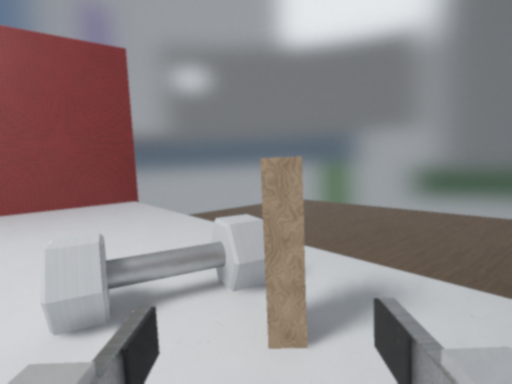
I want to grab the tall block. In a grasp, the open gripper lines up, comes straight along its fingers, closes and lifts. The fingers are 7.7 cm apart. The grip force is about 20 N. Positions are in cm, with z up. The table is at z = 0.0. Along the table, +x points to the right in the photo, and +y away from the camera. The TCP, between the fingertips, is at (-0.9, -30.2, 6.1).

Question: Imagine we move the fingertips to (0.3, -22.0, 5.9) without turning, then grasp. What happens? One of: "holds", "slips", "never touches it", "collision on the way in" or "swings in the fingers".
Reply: holds

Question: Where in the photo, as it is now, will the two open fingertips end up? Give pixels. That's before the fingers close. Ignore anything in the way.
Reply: (219, 259) and (341, 254)

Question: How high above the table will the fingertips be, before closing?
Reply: 5.9 cm

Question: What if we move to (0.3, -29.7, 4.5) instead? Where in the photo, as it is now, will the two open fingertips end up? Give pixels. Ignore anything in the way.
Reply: (197, 362) and (401, 354)
